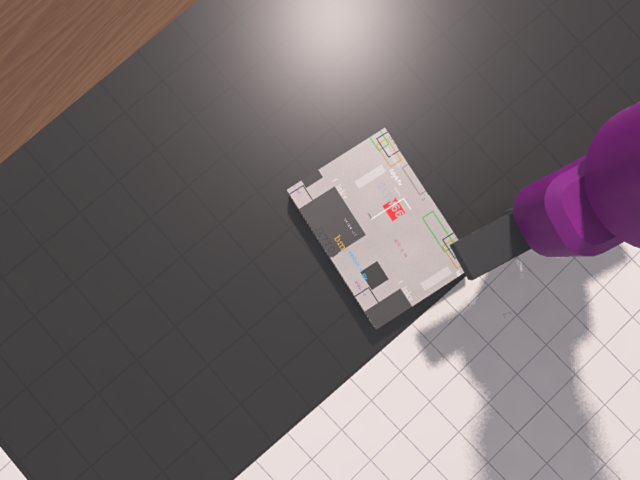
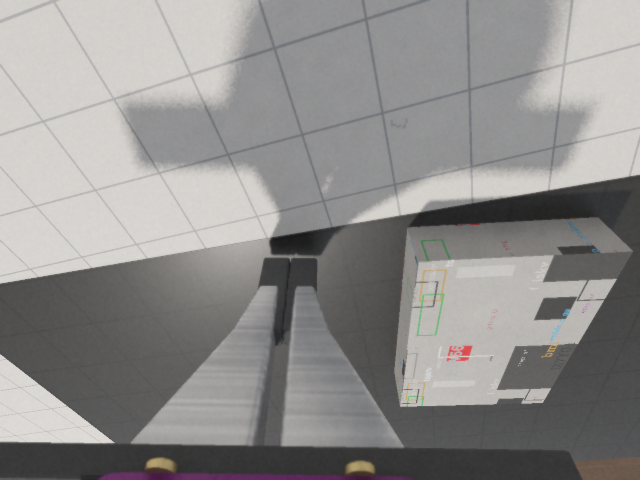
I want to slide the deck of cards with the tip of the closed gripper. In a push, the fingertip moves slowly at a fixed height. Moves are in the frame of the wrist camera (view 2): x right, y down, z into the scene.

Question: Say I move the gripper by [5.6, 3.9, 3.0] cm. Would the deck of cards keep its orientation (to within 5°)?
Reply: No

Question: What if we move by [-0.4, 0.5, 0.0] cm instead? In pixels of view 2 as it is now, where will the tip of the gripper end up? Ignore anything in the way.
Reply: [278, 279]

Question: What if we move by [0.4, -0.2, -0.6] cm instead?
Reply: [301, 258]
